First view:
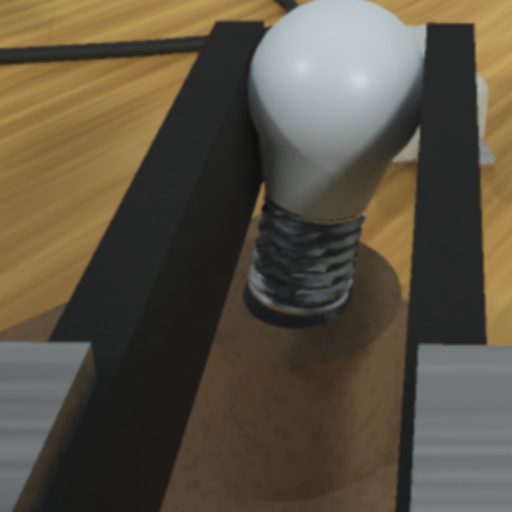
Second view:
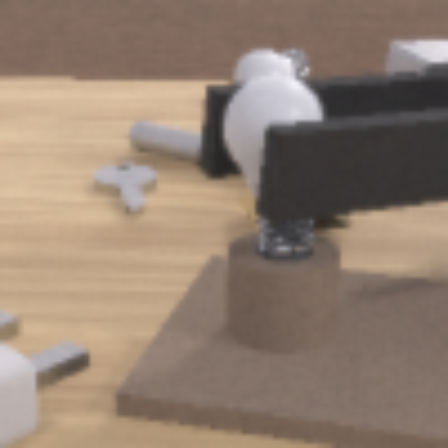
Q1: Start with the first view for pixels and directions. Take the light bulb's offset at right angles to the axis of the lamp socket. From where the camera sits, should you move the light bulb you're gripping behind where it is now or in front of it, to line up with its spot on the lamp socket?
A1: Behind

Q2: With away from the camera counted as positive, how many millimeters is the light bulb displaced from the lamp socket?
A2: -0.9 mm

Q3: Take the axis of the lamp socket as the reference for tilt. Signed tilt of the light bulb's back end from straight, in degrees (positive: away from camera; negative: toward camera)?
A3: +6°

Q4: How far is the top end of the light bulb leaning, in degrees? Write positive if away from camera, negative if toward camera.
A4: +6°

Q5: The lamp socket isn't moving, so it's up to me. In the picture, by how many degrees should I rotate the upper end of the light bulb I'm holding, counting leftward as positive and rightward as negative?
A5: 8°
